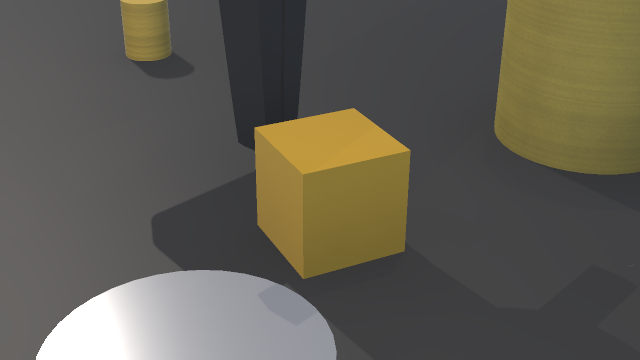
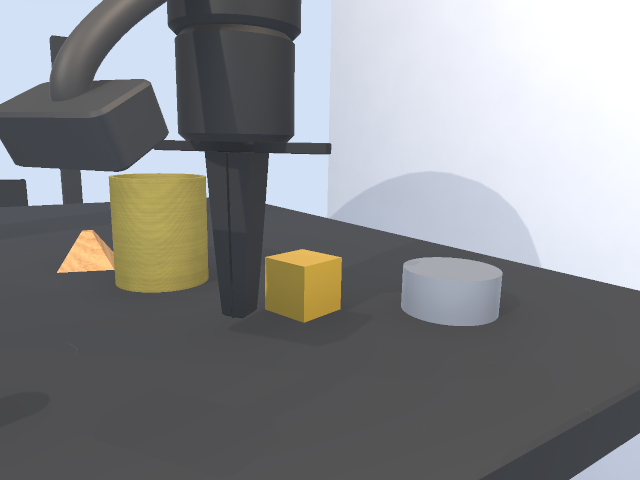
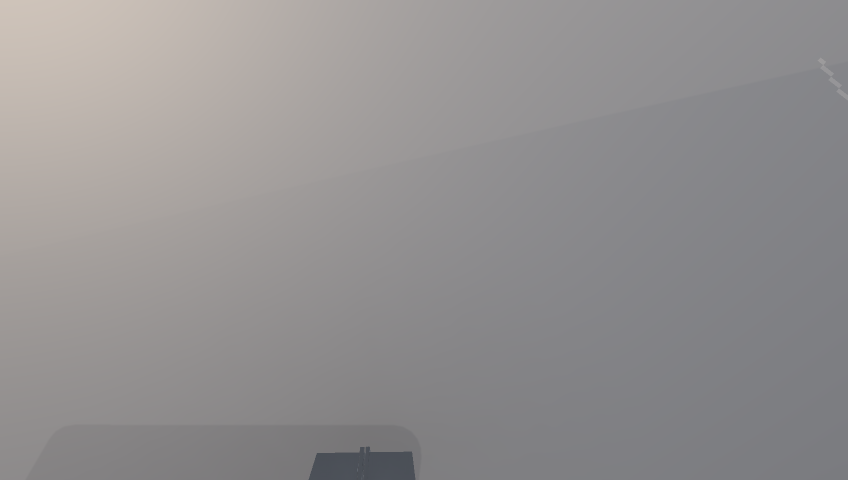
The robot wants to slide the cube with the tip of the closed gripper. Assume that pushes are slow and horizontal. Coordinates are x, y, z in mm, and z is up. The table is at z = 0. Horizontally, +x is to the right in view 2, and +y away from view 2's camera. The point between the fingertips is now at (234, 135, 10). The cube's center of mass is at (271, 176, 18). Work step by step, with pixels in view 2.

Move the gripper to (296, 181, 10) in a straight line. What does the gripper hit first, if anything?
Path of the gripper's tip: (239, 313) to (338, 293)
Height above the table: 10 mm to 10 mm
After 25 mm, a finger hits the cube at (294, 264).
Answer: The cube
